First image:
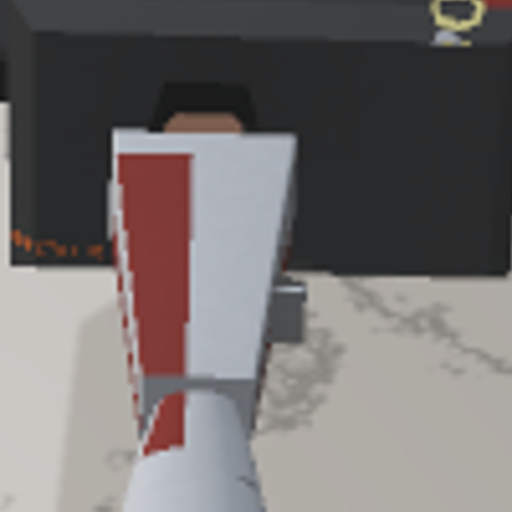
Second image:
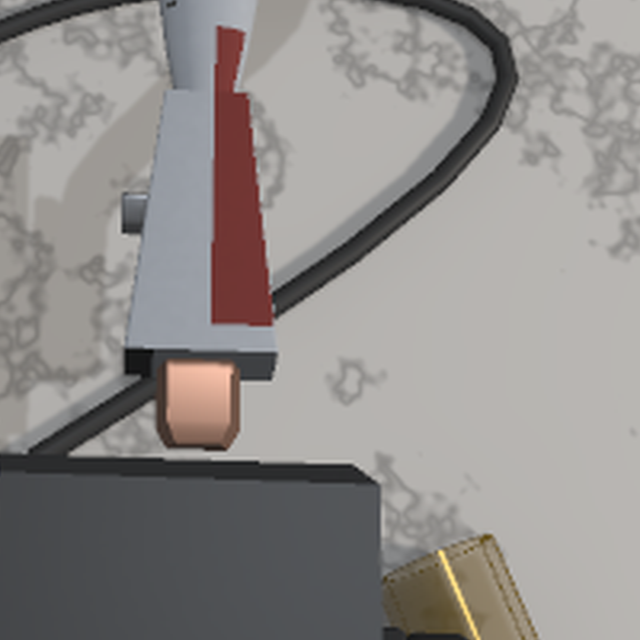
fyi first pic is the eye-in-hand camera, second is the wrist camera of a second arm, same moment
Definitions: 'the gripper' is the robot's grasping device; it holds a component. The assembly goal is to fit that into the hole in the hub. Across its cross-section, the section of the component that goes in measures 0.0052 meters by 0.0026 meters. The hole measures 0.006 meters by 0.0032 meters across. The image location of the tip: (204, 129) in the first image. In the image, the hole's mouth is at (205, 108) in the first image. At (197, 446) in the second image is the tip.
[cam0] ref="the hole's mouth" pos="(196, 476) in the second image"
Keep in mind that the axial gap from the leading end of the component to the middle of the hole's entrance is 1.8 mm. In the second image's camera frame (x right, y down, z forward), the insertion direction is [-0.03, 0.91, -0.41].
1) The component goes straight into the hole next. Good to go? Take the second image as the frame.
Yes. It's lined up and straight, so slide it straight in.

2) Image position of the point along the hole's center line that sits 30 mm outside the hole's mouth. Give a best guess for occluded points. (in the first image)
(194, 491)

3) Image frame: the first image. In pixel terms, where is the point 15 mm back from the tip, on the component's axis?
(199, 310)

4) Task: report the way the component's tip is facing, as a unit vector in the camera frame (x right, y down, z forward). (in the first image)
[-0.02, -0.59, 0.81]

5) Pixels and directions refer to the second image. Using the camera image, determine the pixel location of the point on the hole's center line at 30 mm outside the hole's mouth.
(207, 19)

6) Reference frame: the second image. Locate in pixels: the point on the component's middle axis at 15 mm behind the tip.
(203, 210)

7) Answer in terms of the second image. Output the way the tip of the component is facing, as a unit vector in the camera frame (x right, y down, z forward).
[-0.03, 0.91, -0.41]

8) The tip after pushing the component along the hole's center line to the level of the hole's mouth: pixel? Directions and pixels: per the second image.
(196, 476)

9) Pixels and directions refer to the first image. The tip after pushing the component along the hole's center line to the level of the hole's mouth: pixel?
(205, 108)
